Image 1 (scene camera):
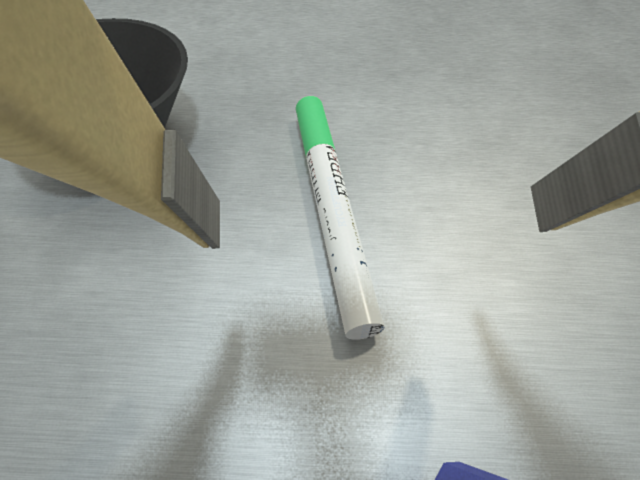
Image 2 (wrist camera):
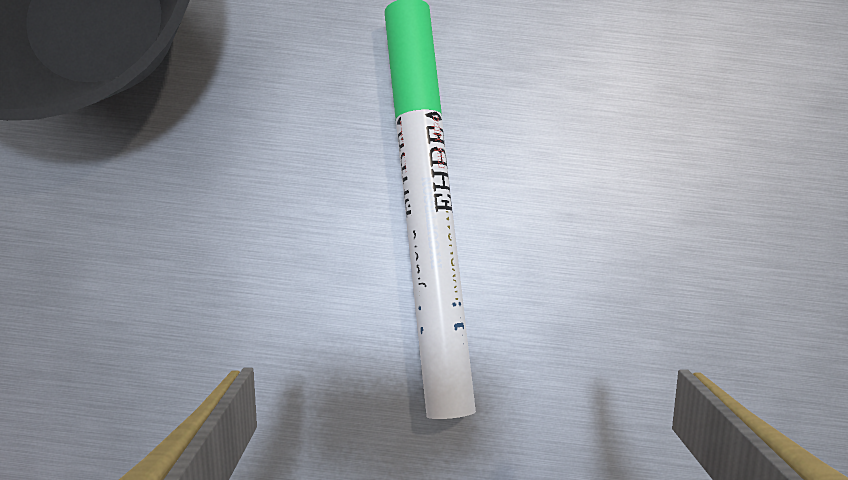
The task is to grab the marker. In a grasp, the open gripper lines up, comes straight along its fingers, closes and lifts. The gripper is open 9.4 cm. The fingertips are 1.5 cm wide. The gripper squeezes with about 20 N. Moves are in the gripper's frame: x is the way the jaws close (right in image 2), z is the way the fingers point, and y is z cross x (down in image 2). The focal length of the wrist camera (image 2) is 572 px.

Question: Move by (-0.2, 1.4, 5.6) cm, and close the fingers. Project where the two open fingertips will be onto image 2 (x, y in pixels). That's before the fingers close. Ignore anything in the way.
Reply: (300, 355) and (588, 356)

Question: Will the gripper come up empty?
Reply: No

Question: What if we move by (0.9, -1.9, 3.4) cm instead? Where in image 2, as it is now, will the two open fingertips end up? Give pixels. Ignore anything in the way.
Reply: (320, 276) and (662, 278)

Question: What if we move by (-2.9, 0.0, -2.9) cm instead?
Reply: (43, 476) and (581, 478)
